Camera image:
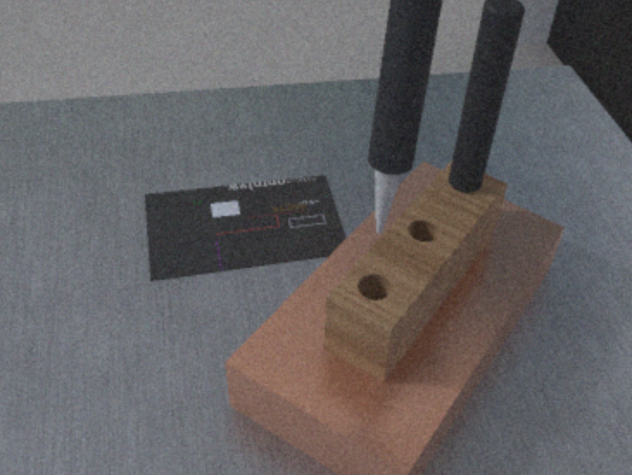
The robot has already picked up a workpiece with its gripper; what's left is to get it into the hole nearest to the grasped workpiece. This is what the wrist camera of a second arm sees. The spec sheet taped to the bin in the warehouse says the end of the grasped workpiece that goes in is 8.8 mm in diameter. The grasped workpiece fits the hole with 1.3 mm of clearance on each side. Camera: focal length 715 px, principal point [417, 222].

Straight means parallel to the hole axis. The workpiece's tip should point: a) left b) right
b

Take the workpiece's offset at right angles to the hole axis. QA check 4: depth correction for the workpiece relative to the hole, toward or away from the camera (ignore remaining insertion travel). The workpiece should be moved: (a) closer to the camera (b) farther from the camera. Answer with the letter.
a

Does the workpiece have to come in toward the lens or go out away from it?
in

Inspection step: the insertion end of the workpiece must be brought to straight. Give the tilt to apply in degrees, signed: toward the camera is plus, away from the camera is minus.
-12°

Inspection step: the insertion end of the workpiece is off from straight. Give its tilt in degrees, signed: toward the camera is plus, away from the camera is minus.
12°

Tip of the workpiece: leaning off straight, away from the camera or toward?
Toward
